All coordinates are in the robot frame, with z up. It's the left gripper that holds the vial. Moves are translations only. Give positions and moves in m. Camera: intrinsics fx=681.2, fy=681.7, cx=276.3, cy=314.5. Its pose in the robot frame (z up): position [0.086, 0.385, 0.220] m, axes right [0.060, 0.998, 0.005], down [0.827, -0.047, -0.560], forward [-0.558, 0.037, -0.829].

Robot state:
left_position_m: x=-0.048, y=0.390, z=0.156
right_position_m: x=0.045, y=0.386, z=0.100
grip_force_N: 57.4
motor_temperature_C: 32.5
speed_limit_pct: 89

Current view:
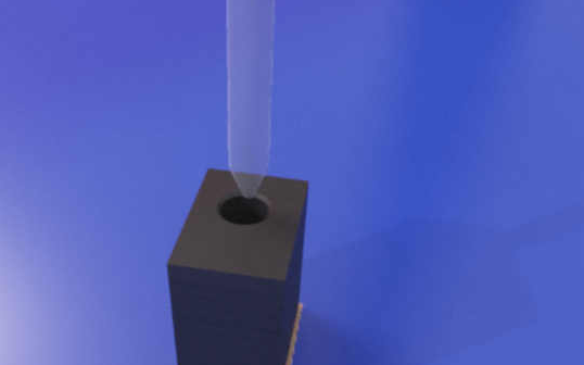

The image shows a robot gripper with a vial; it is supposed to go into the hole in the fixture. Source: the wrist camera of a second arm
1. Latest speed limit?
89%
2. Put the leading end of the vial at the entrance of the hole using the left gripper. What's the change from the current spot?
x=0.000, y=-0.001, z=-0.004
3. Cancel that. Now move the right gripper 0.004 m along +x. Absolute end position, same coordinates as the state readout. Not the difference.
x=0.049, y=0.386, z=0.100
